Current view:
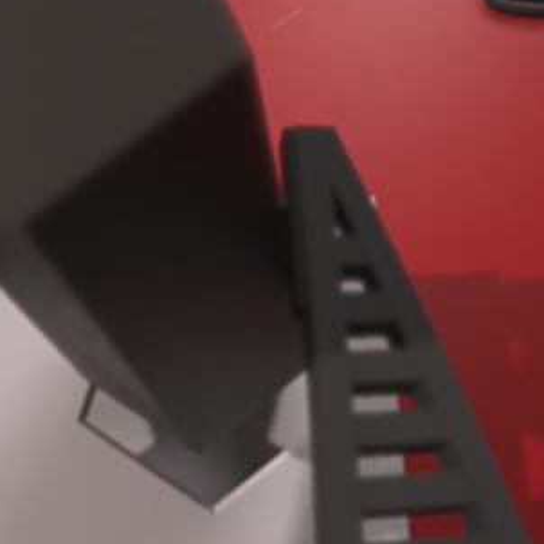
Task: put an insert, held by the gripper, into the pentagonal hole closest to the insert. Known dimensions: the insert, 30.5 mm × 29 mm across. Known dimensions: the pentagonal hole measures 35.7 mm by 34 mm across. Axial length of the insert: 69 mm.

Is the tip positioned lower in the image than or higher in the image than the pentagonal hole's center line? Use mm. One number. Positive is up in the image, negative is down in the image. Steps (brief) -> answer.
Tip at (196, 339), pentagonal hole at (209, 377)
Gap along the axis ≈ 10.8 mm
Pushed straight in, it lands at (191, 358)
Its miss has a component of 19.3 px up in the image
Scale that way ≈ 6.67 px/mm
Offset = 19.3 / 6.67 = 2.9 mm
Answer: +2.9
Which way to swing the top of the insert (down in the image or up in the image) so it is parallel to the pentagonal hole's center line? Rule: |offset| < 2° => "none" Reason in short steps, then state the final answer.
Tip at (196, 339)
50 mm back along its center line: (101, 152)
If it were straight, that would be at (240, 187)
The difference has a component of 41.9 px up in the image
At about 10.53 px/mm, that's 41.9 / 10.53 = 4.0 mm
Its top leans asin(4.0 / 50) = 5° that way, so its tip points down in the image
Answer: down
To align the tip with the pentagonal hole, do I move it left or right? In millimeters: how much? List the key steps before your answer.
Tip at (196, 339), pentagonal hole at (209, 377)
Gap along the axis ≈ 10.8 mm
Pushed straight in, it lands at (191, 358)
Its miss has a component of 17.4 px left
Scale that way ≈ 6.89 px/mm
Offset = 17.4 / 6.89 = 2.5 mm
Answer: right, 2.5 mm
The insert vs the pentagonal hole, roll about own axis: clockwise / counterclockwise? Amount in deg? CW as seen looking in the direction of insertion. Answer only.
clockwise, 1°
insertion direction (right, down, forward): [-0.02, 0.45, 0.89]
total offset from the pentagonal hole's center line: 3.8 mm
